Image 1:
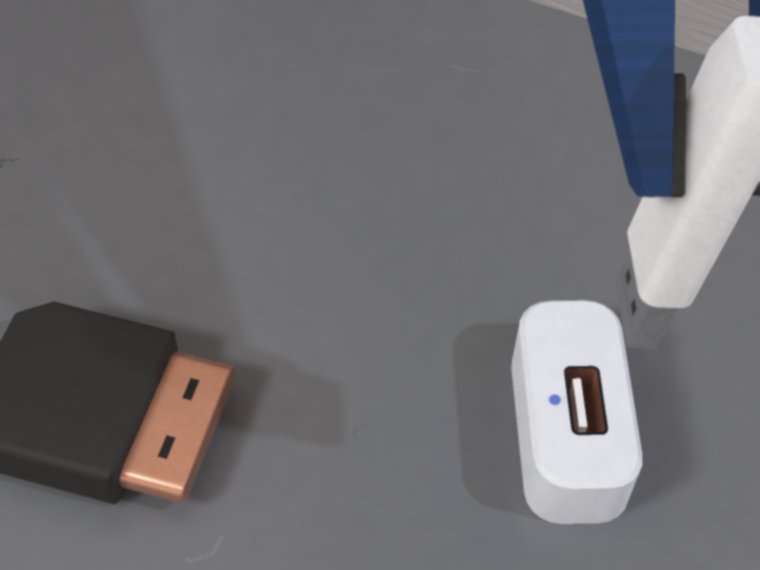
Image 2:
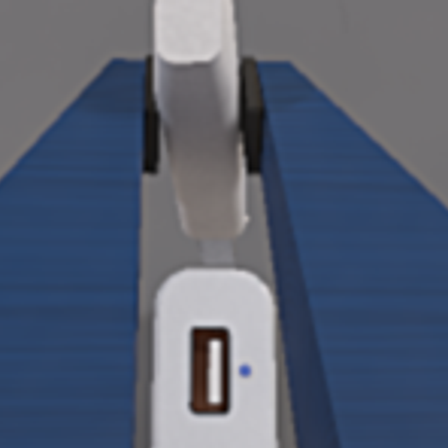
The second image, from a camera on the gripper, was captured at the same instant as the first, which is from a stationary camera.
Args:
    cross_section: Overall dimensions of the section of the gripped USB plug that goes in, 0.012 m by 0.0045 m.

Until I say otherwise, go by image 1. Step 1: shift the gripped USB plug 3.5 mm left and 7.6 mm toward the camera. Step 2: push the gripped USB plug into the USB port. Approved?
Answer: No. That move goes the wrong way. Tilt the gripped USB plug's tail end 5° left and 2° toward the camera, pivoting on its tip. Shift the gripped USB plug 3.5 mm left and 7.6 mm away from the camera. Then slide it straight in.

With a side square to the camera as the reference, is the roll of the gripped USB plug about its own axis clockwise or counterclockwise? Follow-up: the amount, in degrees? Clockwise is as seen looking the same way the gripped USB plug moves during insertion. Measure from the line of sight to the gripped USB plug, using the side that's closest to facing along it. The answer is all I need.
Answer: 30° counterclockwise
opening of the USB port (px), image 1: (585, 399)
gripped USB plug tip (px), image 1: (635, 314)
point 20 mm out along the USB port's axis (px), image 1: (604, 337)
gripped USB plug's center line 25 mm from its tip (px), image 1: (687, 208)
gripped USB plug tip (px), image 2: (218, 222)
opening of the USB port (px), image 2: (209, 370)
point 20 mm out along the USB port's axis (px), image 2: (215, 329)
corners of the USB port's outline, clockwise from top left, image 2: (193, 329), (226, 330), (226, 412), (192, 411)
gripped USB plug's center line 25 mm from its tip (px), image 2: (207, 139)
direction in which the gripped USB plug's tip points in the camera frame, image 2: [0.09, 0.47, 0.88]
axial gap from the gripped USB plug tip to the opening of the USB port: 39.0 mm
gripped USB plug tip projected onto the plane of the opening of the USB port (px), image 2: (207, 317)
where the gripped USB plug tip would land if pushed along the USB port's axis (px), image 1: (594, 442)
